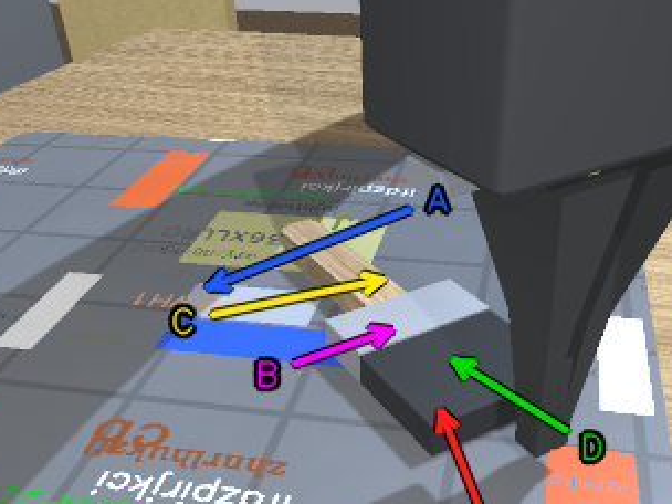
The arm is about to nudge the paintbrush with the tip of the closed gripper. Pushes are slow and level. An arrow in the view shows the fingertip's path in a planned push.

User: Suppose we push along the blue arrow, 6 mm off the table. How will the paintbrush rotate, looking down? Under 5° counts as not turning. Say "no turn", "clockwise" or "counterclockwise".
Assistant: counterclockwise
